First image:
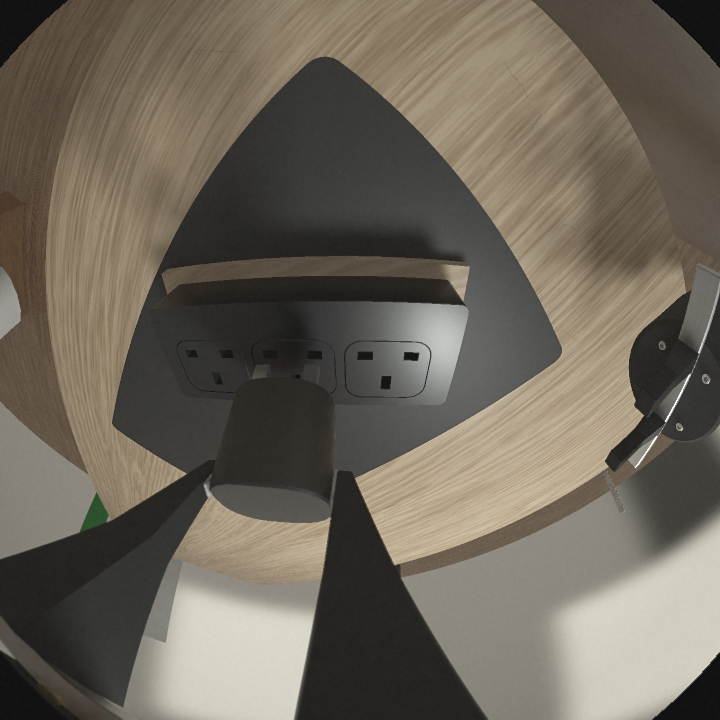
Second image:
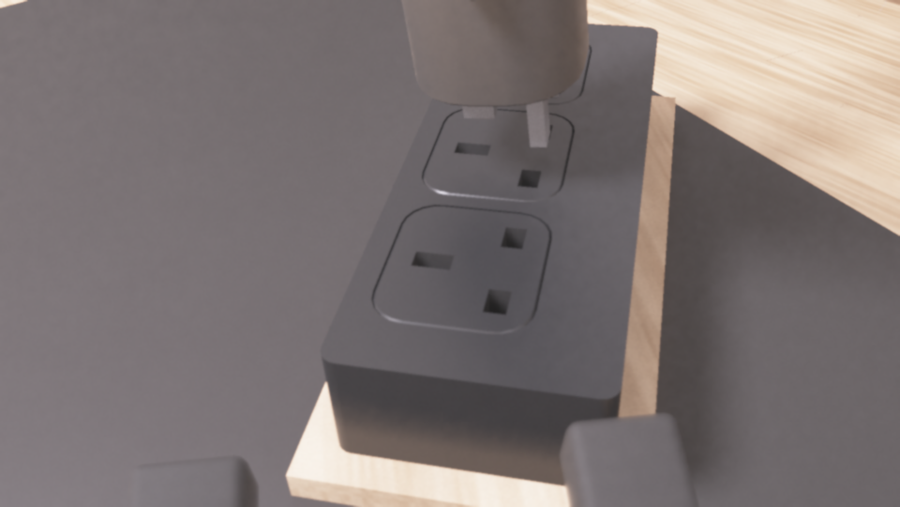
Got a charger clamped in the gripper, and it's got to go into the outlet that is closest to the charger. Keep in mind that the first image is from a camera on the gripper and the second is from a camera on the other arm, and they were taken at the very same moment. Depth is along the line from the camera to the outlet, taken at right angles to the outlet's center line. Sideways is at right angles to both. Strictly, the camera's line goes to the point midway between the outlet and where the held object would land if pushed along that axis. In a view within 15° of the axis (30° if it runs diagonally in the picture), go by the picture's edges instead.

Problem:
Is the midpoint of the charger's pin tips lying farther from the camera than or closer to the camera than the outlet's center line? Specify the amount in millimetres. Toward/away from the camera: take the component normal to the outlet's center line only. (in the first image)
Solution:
3 mm closer

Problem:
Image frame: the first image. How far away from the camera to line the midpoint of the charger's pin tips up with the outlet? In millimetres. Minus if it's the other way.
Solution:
3

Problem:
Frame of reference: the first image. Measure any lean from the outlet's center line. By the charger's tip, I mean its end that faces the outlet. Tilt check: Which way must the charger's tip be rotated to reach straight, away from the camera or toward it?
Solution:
The tip must be rotated 4° away from the camera.

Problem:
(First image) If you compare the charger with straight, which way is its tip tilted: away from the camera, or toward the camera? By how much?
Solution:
Toward the camera, 4 degrees

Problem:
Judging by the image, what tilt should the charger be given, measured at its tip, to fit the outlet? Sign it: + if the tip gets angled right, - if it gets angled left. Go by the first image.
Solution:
4°
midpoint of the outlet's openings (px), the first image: (294, 370)
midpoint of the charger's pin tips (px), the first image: (290, 381)
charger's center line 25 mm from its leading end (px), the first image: (283, 426)
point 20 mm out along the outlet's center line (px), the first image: (286, 398)
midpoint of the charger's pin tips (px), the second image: (509, 115)
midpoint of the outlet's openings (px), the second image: (500, 151)
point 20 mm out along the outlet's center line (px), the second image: (499, 84)
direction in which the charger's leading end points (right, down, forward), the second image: [0.13, 0.74, 0.66]
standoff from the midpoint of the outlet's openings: 12 mm
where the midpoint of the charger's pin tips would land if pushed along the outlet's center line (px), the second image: (509, 154)
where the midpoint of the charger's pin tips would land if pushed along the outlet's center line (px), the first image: (295, 365)

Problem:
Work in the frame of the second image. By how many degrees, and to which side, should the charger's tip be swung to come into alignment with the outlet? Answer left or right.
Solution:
5 degrees, left

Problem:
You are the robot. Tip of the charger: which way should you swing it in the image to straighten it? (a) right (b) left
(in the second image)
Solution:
b
